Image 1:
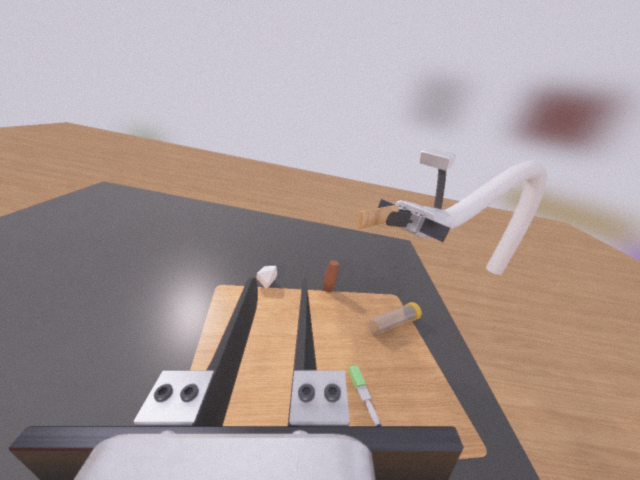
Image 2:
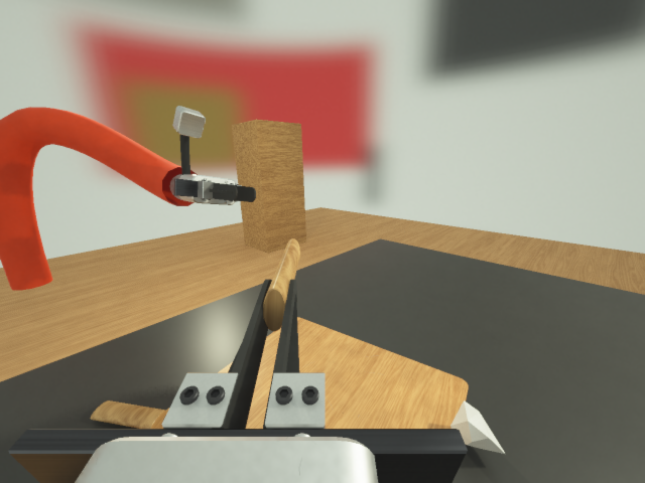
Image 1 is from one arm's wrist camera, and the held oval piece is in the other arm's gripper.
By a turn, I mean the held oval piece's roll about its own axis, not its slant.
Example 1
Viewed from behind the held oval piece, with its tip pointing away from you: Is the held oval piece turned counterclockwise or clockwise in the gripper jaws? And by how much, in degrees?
Clockwise, 5°
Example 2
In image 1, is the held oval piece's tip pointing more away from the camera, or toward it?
Toward
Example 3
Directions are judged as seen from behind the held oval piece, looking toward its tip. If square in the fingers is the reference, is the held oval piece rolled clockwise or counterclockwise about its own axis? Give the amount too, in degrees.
Clockwise, 5°
